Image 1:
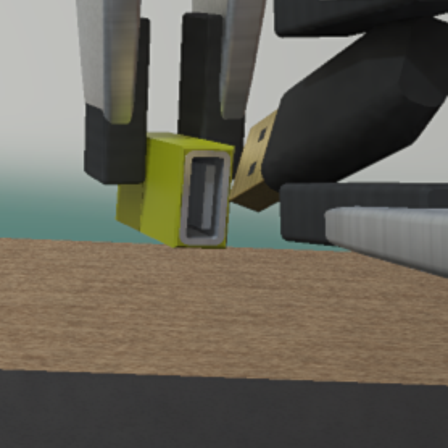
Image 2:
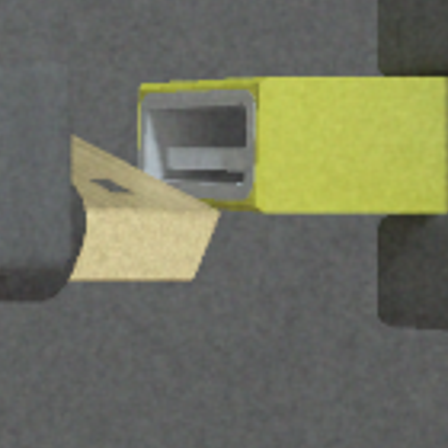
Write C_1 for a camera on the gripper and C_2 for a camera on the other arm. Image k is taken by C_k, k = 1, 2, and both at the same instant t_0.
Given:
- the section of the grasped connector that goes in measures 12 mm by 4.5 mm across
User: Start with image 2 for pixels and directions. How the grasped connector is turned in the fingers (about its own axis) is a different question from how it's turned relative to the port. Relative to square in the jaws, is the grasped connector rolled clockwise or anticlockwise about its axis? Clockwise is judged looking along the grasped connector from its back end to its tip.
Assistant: clockwise
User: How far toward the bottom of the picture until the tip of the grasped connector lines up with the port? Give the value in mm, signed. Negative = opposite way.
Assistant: -3.7
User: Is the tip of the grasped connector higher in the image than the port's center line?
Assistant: no
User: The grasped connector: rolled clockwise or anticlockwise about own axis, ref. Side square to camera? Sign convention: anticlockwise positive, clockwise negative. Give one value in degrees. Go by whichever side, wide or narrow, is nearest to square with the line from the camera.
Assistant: -23
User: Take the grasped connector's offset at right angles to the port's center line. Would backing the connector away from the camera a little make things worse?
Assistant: No
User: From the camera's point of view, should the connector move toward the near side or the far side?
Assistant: Toward the far side.
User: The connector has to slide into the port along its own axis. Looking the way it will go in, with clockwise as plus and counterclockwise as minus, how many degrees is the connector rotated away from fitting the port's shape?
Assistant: +22°
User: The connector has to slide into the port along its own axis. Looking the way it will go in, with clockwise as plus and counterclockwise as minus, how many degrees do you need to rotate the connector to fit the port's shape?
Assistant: -22°
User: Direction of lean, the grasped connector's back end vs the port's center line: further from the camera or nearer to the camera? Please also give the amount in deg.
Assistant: 24° nearer
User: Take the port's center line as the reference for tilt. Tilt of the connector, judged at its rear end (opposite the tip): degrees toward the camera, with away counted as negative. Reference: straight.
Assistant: 24°
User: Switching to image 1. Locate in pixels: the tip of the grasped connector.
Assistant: (254, 169)
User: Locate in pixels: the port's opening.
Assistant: (204, 198)
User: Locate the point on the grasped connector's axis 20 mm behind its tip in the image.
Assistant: (330, 122)
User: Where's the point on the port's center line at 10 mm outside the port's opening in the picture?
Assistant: (237, 209)
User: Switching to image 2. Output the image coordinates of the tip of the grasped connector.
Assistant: (130, 205)
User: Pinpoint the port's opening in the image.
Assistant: (193, 144)
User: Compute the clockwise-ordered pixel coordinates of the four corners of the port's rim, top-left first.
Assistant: (147, 107), (247, 104), (245, 185), (145, 180)
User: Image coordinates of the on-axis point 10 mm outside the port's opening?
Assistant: (38, 144)
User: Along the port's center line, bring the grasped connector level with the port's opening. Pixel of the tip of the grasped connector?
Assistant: (236, 204)
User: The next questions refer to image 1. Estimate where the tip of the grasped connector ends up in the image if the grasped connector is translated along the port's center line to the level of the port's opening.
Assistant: (231, 164)
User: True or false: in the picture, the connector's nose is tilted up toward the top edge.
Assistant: False
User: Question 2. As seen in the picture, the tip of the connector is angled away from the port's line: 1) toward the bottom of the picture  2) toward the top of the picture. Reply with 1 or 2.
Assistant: 1
